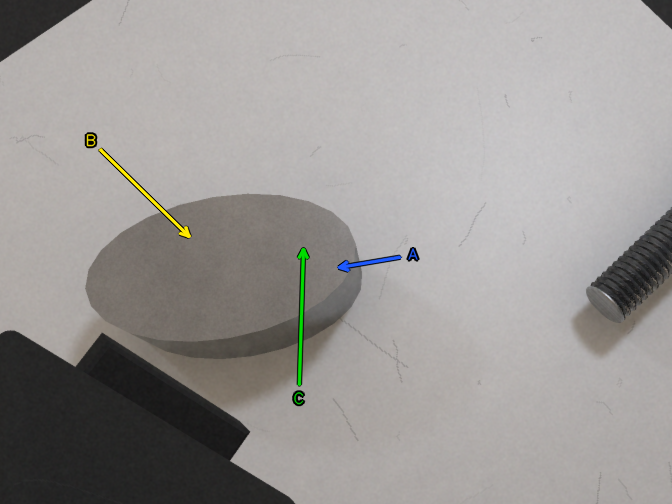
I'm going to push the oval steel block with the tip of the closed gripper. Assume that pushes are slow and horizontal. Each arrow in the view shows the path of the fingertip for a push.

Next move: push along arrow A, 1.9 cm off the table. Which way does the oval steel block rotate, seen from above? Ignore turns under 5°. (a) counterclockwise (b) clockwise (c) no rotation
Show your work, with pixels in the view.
The push goes from [399, 257] to [339, 267].
In the view, it goes mostly left.
The center of mass is at [234, 280].
The push's line passes through the center of mass.
Pushing left, through the center of mass, slides it with almost no turn.
Answer: c
